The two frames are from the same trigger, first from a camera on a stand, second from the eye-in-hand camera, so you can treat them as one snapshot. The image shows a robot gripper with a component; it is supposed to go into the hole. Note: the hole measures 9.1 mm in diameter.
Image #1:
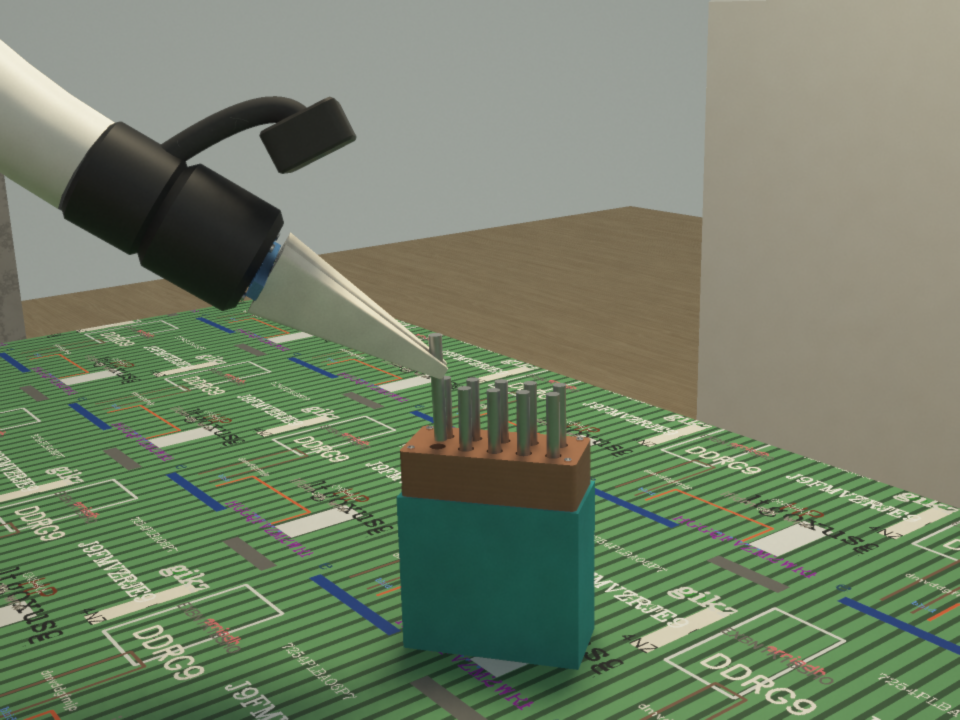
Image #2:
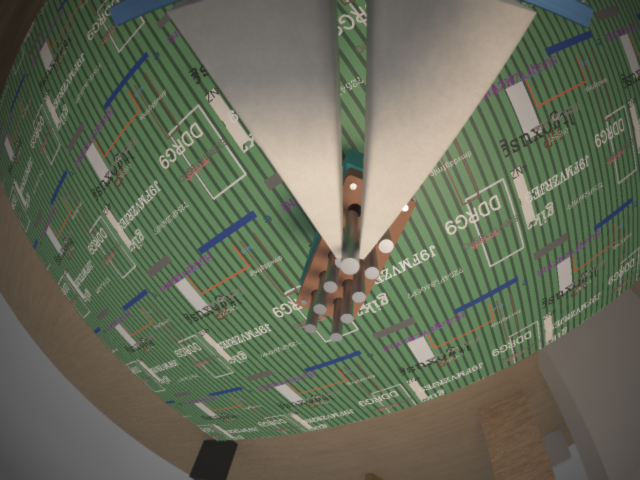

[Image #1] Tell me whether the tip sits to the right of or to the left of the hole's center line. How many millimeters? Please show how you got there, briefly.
Tip at (440, 439), hole at (437, 446)
Gap along the axis ≈ 4.8 mm
Pushed straight in, it lands at (441, 447)
Its miss has a component of 3.5 px right
Scale that way ≈ 1.78 px/mm
Offset = 3.5 / 1.78 = 2.0 mm
=> Right, 2.0 mm
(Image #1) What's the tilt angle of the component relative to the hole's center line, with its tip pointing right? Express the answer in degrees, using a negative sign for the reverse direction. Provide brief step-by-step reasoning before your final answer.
Tip at (440, 439)
50 mm back along its center line: (436, 353)
If it were straight, that would be at (437, 353)
The difference has a component of 1.9 px left
At about 1.83 px/mm, that's 1.9 / 1.83 = 1.0 mm
Its back end leans asin(1.0 / 50) = 1° that way, so its tip points right
=> 1
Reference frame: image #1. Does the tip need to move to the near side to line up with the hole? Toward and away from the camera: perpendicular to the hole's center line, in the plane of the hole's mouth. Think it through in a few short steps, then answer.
Image #1: tip at (440, 439), hole at (437, 446)
Image #2: tip at (351, 216), hole at (354, 210)
Let g be the gap along the axis, d the offset away from image #1's camera, and s the offset to the right in image #1
s ≈ 2.0 mm
In image #1 it looks 3.9 mm out along the axis: 0.94 g + 0.35 d = 3.9
In image #2 it looks -1.9 mm across the axis (right is positive): 1.0 d - 0.07 s = -1.9
Solving: g = 4.8 mm, d = -1.8 mm
=> No
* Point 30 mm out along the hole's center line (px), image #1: (435, 395)
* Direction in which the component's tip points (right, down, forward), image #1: [0.04, 0.96, 0.28]
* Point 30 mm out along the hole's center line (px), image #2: (355, 229)
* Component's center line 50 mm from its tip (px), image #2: (350, 254)
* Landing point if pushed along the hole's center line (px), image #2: (351, 213)
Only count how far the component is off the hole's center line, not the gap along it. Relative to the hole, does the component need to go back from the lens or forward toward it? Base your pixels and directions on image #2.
Forward toward the lens, 1.9 mm.
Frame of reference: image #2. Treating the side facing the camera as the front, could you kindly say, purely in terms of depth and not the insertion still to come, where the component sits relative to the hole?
Behind it
